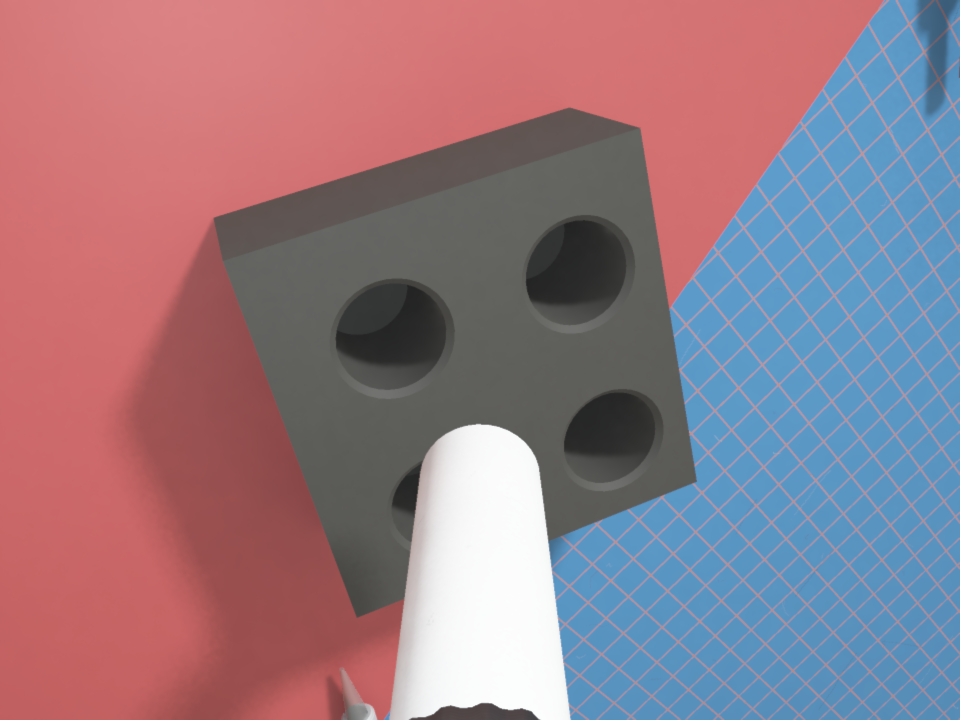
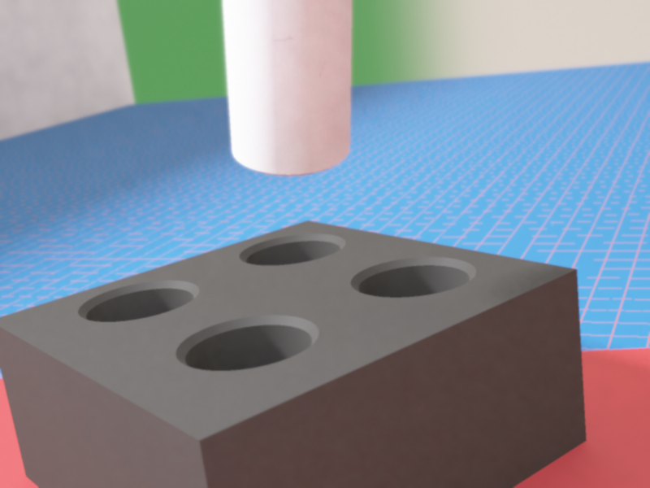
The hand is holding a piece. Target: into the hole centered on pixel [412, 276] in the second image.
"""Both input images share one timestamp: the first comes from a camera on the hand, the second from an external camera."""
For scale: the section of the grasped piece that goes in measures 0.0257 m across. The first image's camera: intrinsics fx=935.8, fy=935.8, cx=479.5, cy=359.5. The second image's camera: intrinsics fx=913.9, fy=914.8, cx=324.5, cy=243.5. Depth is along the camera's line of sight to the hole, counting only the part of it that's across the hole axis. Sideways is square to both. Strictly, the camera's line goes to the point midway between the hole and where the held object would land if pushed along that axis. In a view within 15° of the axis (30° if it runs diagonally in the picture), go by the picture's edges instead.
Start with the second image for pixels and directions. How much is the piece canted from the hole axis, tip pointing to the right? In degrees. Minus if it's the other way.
-7
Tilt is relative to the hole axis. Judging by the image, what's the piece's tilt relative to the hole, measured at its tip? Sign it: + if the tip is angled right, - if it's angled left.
-7°
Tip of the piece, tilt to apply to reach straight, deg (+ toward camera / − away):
16°
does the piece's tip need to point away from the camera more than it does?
no
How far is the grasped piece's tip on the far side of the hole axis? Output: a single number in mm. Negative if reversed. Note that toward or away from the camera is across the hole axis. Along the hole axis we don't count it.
-13.1
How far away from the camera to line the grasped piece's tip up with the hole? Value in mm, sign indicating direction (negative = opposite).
13.1
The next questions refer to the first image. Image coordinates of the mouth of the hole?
(443, 506)
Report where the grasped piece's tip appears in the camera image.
(480, 476)
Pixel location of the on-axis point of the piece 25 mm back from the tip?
(480, 538)
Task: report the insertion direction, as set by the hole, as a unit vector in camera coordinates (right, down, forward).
[-0.30, -0.35, 0.89]
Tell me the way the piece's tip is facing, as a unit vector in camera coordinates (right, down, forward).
[0.00, -0.36, 0.93]
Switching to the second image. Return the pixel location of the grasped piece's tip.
(291, 152)
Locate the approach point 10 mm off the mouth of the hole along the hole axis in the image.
(408, 236)
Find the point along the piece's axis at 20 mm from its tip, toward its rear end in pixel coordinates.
(289, 65)
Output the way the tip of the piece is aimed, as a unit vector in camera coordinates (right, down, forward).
[0.00, 0.85, 0.52]
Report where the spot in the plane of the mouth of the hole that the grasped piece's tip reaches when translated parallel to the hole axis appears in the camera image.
(312, 305)
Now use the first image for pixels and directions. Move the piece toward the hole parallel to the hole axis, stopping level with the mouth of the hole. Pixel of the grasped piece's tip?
(436, 410)
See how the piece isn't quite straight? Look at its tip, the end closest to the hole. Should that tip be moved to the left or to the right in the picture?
Left
